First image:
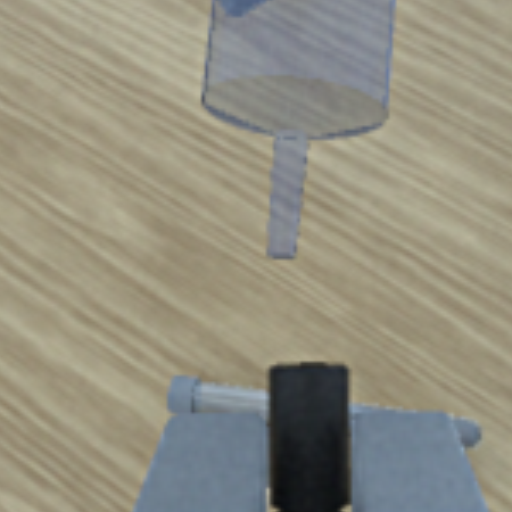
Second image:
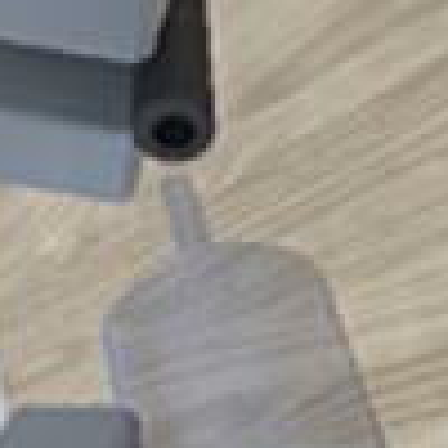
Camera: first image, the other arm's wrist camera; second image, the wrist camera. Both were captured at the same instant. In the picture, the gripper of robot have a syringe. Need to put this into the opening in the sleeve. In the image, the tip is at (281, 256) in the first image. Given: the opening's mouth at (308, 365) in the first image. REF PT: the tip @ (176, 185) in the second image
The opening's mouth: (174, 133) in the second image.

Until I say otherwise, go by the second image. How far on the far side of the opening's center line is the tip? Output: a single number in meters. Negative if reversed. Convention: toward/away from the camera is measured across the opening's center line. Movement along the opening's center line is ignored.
-0.003

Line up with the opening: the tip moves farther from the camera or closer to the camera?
farther

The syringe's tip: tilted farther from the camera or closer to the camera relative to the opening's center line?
closer

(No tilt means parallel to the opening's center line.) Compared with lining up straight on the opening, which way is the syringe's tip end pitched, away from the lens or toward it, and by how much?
Toward the lens, 6.9°
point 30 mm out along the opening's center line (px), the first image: (305, 93)
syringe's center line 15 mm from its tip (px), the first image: (292, 127)
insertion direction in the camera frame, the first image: [0.01, 1.00, -0.03]
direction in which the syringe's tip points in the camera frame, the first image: [-0.08, 0.97, -0.23]
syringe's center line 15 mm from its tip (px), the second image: (211, 303)
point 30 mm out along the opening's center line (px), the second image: (182, 341)
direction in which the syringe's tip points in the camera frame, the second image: [-0.27, -0.69, 0.67]
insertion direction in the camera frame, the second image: [-0.09, -0.62, 0.78]
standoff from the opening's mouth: 0.012 m
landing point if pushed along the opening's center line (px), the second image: (173, 110)
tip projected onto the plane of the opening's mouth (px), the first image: (282, 365)
